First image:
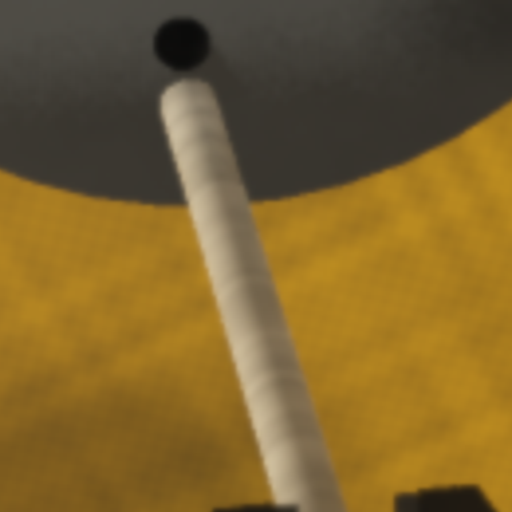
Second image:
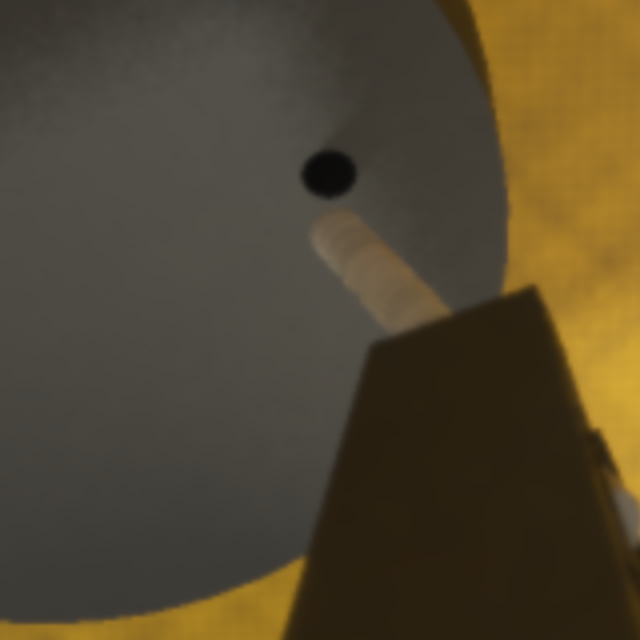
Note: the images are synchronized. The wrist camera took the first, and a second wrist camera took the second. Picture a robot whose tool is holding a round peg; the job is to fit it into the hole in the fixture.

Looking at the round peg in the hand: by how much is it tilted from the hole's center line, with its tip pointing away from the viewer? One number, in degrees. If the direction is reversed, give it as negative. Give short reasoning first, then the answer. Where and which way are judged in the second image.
Tip at (335, 232)
20 mm back along its center line: (402, 304)
If it were straight, that would be at (340, 374)
The difference has a component of 59.1 px toward the viewer
At about 11.94 px/mm, that's 59.1 / 11.94 = 4.9 mm
Its back end leans asin(4.9 / 20) = 14° that way, so its tip points away from the viewer
Final answer: 14

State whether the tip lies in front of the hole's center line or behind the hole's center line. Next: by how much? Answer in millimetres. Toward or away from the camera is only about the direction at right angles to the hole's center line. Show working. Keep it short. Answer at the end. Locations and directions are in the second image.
The second image: tip at (335, 232), hole at (329, 174)
The first image: tip at (187, 99), hole at (182, 44)
Let g be the gap along the axis, d the offset away from the second image's camera, and s the offset to the right in the second image
s ≈ 0.4 mm
In the second image it looks 4.6 mm out along the axis: 0.48 g + 0.88 d = 4.6
In the first image it looks 4.2 mm out along the axis: 0.38 g - 0.28 d + 0.88 s = 4.2
Solving: g = 10.0 mm, d = -0.2 mm
Final answer: 0.2 mm in front

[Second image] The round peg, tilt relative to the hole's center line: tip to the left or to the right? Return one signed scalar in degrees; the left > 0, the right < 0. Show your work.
Tip at (335, 232)
20 mm back along its center line: (402, 304)
If it were straight, that would be at (340, 374)
The difference has a component of 64.0 px to the right
At about 14.1 px/mm, that's 64.0 / 14.1 = 4.5 mm
Its back end leans asin(4.5 / 20) = 13° that way, so its tip points to the left
Final answer: 13
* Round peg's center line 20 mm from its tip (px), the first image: (243, 282)
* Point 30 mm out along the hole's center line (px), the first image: (189, 210)
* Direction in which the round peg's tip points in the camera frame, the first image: [-0.24, -0.65, 0.72]
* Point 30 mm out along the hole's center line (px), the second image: (335, 378)
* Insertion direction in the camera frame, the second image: [-0.07, -0.42, 0.90]
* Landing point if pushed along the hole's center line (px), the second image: (333, 170)
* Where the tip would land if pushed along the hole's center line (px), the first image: (184, 49)
